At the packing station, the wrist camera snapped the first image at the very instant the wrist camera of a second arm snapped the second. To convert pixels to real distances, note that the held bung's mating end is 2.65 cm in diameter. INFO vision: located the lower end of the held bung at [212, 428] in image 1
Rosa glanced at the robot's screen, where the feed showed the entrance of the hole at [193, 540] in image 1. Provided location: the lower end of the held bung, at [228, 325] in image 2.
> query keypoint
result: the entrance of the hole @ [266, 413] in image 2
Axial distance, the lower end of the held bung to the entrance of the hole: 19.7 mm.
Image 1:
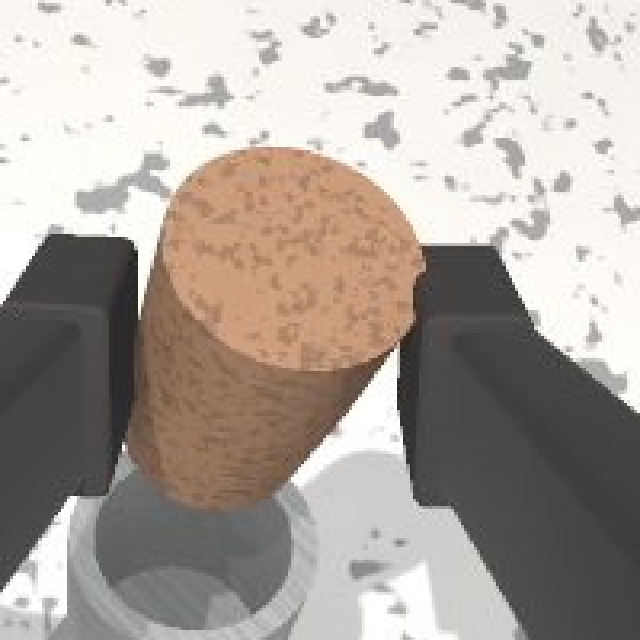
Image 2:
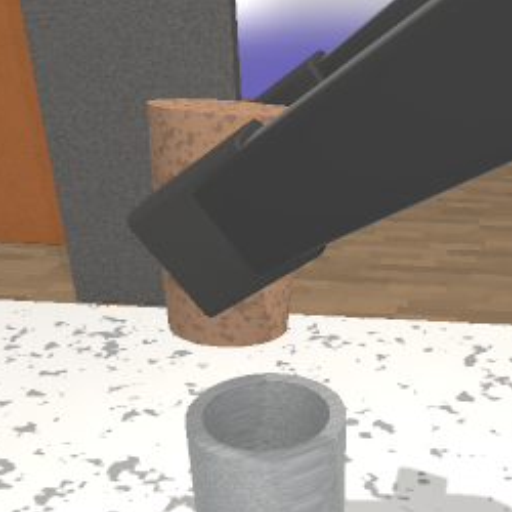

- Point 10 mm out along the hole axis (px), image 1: [200, 509]
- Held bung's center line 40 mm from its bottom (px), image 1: [294, 256]
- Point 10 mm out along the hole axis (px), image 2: [264, 372]
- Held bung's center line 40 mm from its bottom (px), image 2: [229, 111]
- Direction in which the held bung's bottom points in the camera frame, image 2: [-0.07, 0.90, 0.42]
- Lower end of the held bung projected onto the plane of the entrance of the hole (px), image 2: [235, 408]
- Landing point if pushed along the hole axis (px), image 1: [199, 495]
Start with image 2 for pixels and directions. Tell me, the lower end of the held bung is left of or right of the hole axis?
Left
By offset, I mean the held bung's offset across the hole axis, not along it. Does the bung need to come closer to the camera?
Yes.
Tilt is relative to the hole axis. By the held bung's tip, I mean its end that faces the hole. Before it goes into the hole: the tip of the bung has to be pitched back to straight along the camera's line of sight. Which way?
Away from the lens
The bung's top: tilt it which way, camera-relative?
Toward the camera.
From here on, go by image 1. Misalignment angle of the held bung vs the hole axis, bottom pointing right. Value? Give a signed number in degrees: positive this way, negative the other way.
-7
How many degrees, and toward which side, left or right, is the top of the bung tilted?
7 degrees, right
